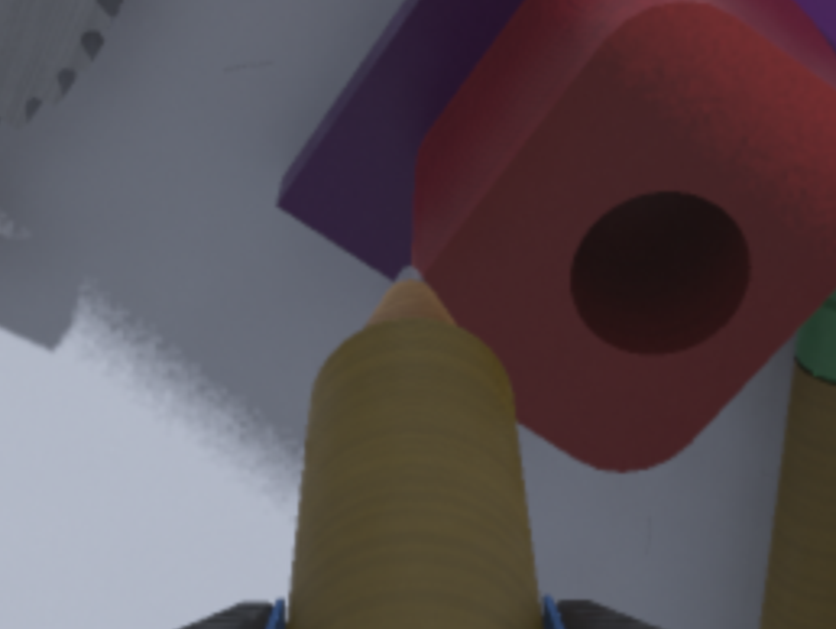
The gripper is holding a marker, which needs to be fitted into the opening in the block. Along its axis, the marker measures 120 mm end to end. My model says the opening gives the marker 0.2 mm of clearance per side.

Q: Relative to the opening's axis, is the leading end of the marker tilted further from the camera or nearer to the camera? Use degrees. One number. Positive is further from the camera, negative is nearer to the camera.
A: 1.1
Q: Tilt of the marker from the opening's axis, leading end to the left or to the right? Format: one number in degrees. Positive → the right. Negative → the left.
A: -1.2
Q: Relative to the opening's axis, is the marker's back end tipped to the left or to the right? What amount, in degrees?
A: Right, 1.2°
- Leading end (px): [409, 274]
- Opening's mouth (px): [659, 275]
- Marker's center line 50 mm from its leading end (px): [411, 496]
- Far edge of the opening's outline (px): [666, 354]
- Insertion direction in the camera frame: [0.11, -0.53, 0.84]
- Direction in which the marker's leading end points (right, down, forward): [0.09, -0.51, 0.85]
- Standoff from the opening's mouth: 3 mm
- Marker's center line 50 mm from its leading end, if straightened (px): [401, 507]
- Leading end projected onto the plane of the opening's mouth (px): [409, 265]
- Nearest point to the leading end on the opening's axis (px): [662, 285]
